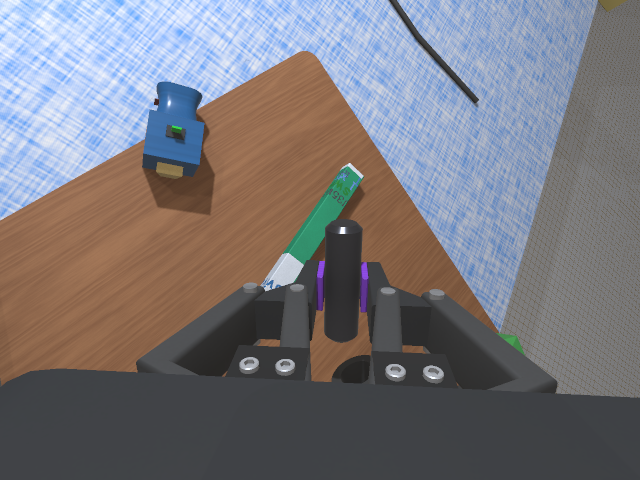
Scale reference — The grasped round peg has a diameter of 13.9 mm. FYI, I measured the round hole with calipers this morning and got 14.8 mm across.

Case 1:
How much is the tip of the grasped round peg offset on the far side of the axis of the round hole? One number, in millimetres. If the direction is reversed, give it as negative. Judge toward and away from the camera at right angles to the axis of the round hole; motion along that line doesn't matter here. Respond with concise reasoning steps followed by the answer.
Tip at [340, 335], round hole at [356, 372]
Gap along the axis ≈ 19.8 mm
Pushed straight in, it lands at [356, 373]
Its miss has a component of 0.1 px nearer to the camera
Scale that way ≈ 1.5 px/mm
Offset = 0.1 / 1.5 = 0.1 mm
Final answer: -0.1
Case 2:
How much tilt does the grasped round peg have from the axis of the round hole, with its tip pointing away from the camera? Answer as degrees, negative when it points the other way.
+5
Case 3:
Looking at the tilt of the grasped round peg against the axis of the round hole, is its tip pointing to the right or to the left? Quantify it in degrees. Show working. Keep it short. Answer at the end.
Tip at [340, 335]
30 mm back along its center line: [342, 269]
If it were straight, that would be at [314, 273]
The difference has a component of 27.4 px to the right
At about 2.58 px/mm, that's 27.4 / 2.58 = 10.6 mm
Its back end leans asin(10.6 / 30) = 21° that way, so its tip points to the left
Final answer: left, 21°
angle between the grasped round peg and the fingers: 90°
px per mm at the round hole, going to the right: 2.3
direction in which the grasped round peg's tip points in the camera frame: [-0.01, 0.94, 0.34]
